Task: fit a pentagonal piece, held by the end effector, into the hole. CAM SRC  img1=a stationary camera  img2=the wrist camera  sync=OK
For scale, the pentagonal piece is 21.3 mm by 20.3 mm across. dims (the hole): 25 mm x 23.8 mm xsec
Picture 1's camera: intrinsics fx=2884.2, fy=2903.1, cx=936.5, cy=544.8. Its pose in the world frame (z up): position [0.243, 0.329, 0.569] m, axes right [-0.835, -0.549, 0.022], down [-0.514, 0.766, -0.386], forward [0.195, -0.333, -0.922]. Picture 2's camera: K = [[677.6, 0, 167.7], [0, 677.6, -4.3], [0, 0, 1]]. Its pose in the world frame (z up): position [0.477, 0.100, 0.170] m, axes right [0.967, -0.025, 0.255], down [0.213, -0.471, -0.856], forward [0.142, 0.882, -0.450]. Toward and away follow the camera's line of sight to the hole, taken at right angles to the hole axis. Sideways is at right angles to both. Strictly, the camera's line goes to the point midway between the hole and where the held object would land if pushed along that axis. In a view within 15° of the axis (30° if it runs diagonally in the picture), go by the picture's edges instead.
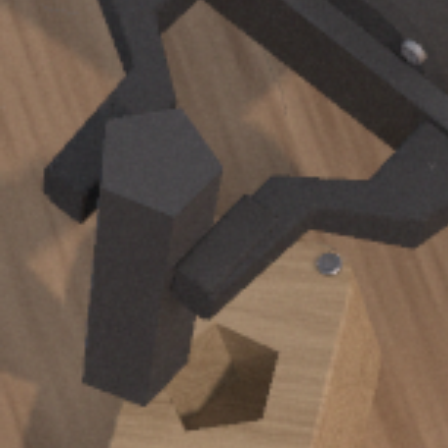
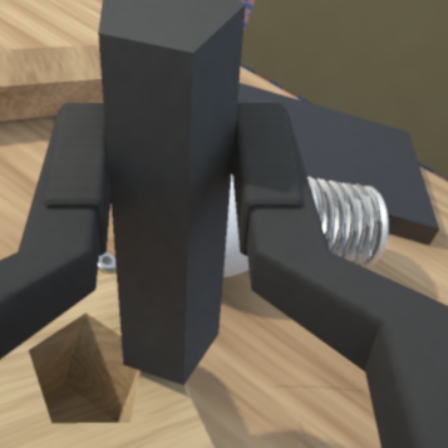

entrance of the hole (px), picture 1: (219, 378)
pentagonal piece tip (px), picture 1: (131, 357)
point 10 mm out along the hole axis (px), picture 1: (209, 356)
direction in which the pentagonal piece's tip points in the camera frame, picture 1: [-0.30, 0.33, 0.89]
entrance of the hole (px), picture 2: (88, 369)
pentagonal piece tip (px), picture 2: (166, 333)
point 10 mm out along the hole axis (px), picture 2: (99, 339)
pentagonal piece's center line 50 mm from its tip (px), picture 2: (166, 181)
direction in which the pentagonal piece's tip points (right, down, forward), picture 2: [0.00, 0.82, 0.58]
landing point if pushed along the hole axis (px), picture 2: (161, 347)
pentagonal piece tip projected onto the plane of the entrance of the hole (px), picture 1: (136, 367)
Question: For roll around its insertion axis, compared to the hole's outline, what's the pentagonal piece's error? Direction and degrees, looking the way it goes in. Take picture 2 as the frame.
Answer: Clockwise 26°
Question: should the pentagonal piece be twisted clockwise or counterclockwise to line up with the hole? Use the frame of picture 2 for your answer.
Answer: counterclockwise
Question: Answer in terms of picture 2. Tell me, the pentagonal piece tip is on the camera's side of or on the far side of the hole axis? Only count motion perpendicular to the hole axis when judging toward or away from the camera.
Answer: far side
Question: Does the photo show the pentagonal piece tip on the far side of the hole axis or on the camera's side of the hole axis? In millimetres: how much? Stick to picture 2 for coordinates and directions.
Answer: far side, 11.7 mm
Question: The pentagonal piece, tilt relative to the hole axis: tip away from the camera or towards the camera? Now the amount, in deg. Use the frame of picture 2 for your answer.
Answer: away, 11 degrees
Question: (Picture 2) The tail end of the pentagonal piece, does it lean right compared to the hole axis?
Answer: no
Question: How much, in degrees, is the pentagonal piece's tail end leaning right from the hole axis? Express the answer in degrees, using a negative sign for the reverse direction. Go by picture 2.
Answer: -12
